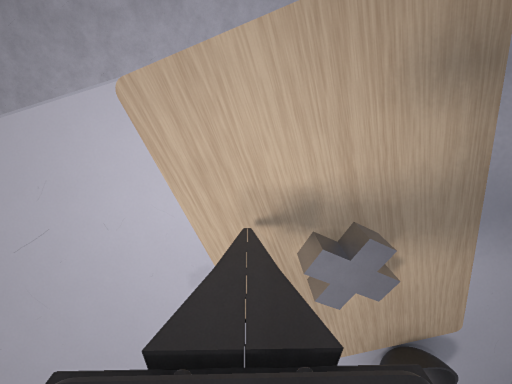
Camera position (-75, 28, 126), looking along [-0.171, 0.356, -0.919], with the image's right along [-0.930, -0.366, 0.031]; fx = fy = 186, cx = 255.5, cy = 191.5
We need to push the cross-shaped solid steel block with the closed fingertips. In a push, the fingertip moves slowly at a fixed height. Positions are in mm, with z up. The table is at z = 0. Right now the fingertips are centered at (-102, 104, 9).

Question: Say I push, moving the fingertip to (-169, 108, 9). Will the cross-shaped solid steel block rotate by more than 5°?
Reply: No.
